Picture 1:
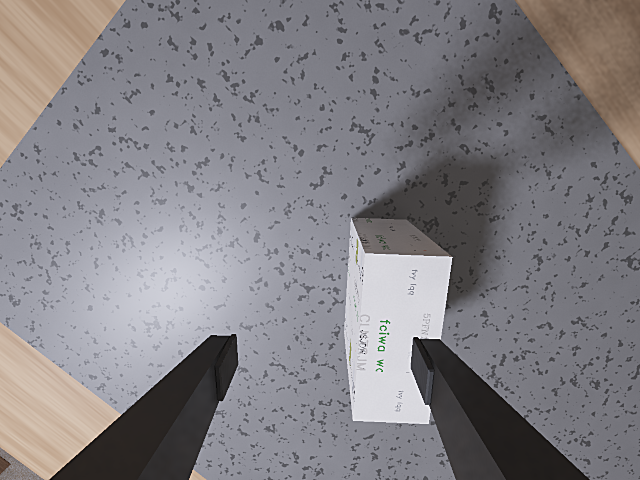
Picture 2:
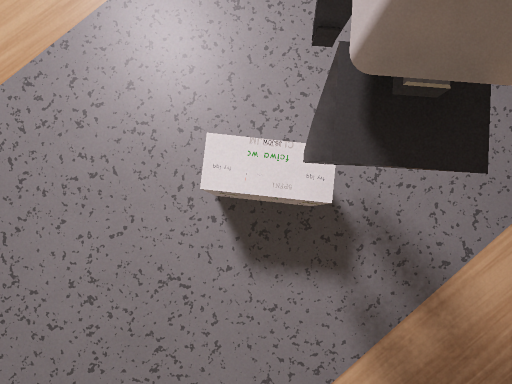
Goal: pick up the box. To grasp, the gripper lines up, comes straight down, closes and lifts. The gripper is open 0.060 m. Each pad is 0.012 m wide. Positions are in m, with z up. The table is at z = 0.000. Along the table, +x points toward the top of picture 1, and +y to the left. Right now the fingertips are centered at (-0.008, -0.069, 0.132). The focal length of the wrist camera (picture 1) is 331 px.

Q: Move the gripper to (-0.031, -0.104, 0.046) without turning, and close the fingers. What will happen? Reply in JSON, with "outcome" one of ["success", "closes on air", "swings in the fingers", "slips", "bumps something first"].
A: {"outcome": "success"}

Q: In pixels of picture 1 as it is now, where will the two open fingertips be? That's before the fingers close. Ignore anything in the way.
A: (334, 304) and (432, 306)

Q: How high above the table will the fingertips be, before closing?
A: 0.046 m
